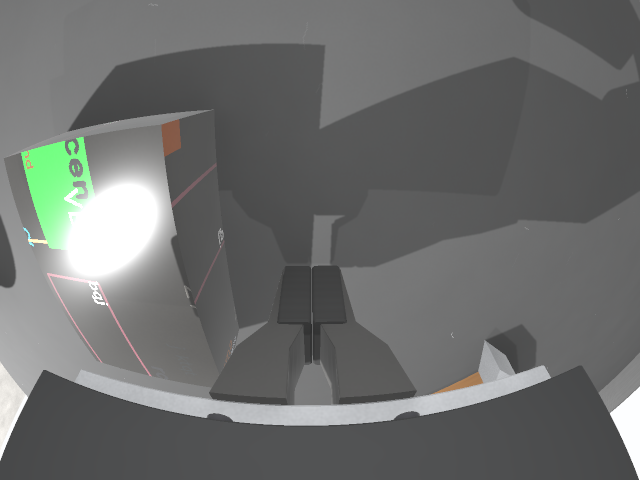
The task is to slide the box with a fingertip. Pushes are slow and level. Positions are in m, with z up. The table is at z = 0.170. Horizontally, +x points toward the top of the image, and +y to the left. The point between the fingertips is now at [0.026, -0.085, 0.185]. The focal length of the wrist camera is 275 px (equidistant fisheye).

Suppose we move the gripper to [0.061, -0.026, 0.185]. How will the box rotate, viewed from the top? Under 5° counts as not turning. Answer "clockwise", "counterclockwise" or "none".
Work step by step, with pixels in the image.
The push goes from [311, 289] to [120, 198].
In the image, it goes mostly left.
The center of mass is at [128, 263].
The push's line passes above the center of mass.
Pushing left, above the center of mass, turns it counterclockwise.
Answer: counterclockwise
